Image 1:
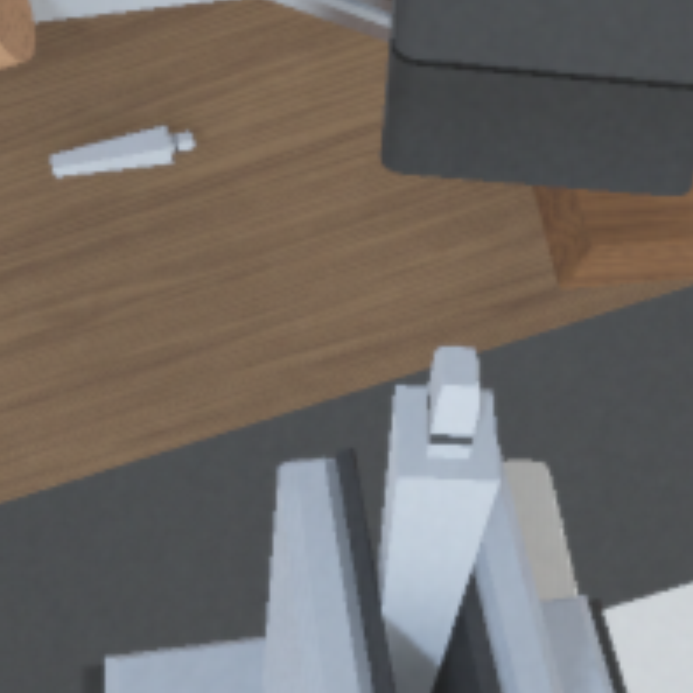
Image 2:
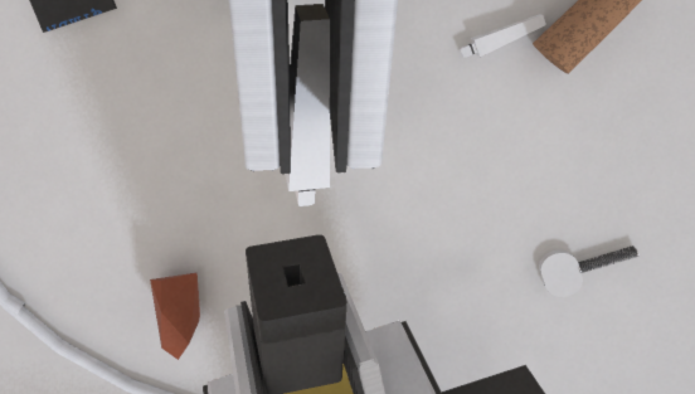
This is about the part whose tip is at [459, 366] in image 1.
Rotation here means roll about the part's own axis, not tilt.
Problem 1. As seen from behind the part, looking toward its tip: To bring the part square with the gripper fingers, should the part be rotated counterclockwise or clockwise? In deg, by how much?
8.6° clockwise
